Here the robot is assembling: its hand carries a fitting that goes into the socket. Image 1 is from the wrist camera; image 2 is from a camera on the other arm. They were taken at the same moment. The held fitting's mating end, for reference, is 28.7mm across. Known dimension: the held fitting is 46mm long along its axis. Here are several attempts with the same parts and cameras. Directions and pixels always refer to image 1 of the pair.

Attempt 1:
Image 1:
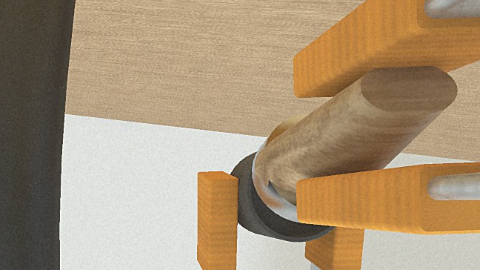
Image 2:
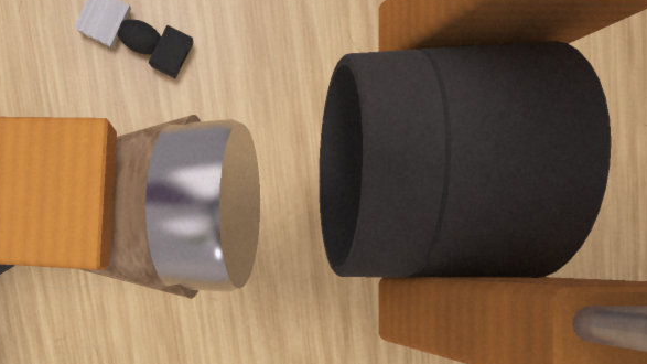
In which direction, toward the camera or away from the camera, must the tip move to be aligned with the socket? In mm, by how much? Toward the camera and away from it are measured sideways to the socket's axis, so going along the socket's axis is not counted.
5 mm away
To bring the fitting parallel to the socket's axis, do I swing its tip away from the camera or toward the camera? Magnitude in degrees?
3° away
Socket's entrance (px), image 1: (298, 190)

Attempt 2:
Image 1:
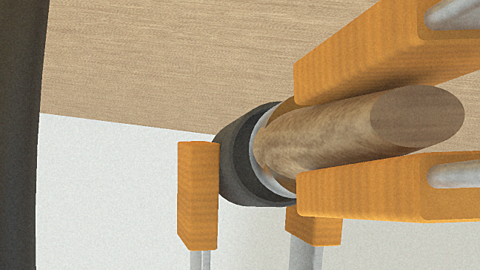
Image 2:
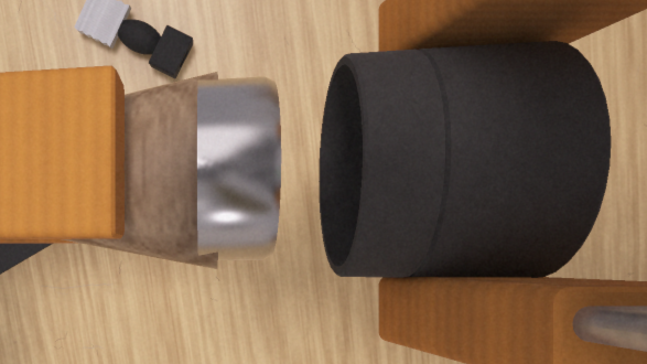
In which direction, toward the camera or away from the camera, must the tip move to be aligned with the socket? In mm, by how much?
0 mm
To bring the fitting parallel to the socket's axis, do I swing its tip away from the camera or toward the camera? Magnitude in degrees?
0°
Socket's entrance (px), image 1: (280, 154)

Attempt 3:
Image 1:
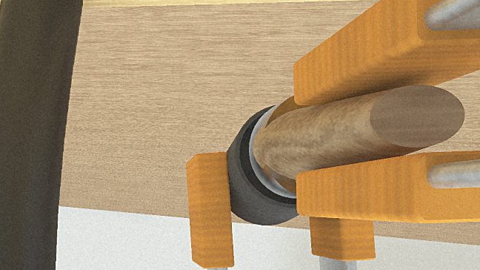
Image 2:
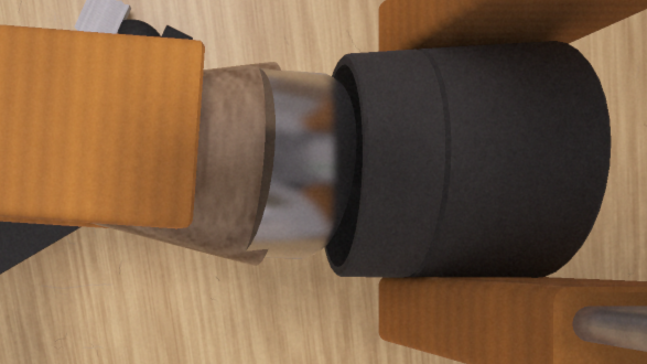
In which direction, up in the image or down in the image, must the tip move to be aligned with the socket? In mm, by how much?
0 mm
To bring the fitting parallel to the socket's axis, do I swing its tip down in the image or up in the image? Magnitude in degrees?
13° down
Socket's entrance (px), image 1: (291, 154)

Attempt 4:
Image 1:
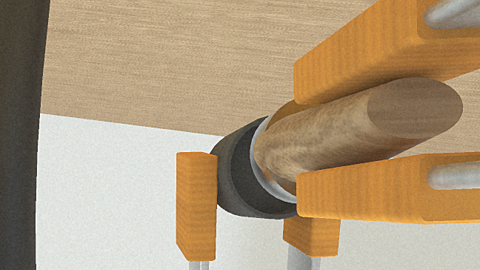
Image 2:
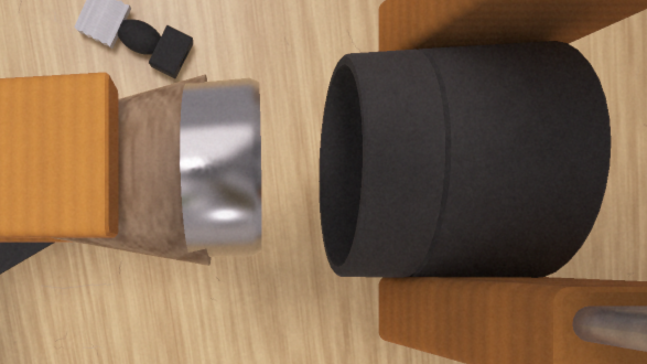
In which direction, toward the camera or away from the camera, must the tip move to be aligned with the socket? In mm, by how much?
1 mm toward
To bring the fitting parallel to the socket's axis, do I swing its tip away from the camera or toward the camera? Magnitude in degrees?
0°
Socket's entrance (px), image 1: (278, 167)

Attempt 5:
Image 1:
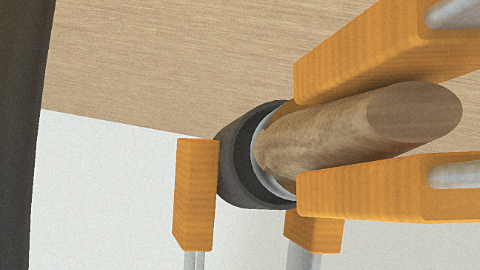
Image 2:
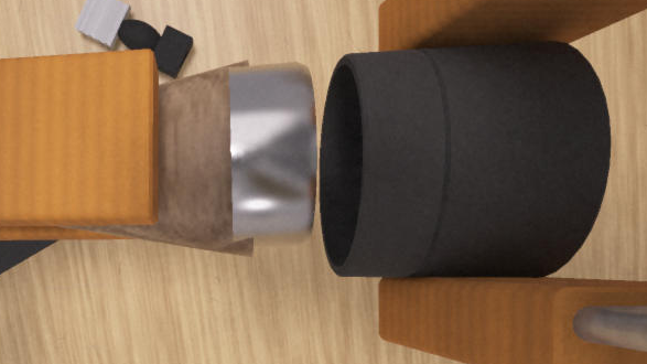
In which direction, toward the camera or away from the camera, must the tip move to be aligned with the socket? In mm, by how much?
2 mm toward
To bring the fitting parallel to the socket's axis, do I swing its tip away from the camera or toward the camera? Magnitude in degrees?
1° toward
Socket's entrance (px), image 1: (283, 154)

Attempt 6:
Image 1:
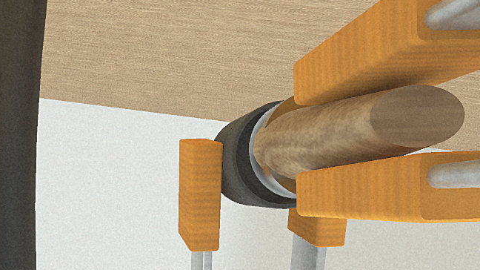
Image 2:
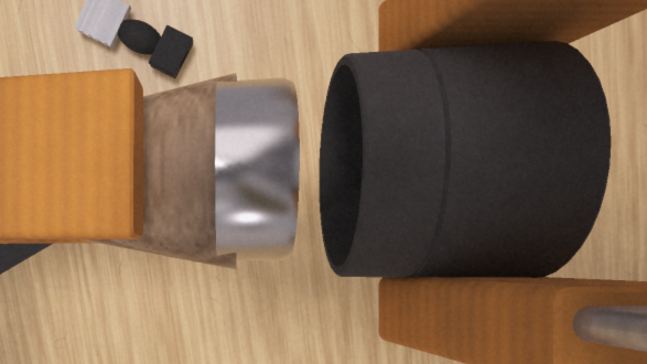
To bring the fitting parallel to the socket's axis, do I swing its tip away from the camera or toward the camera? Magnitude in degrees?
0°
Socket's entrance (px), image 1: (285, 154)
